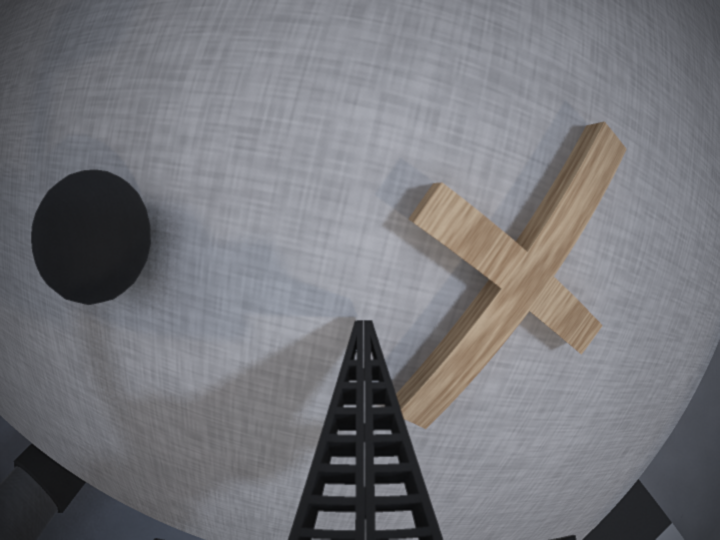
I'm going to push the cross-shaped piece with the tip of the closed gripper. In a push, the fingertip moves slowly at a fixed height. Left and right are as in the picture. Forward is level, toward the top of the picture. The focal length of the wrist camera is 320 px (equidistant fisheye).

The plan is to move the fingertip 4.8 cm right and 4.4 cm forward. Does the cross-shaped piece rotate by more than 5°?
Yes.

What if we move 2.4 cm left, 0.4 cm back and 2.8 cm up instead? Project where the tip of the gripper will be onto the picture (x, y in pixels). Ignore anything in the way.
(291, 369)

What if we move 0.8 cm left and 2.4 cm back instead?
(345, 375)

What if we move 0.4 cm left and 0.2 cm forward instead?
(353, 320)
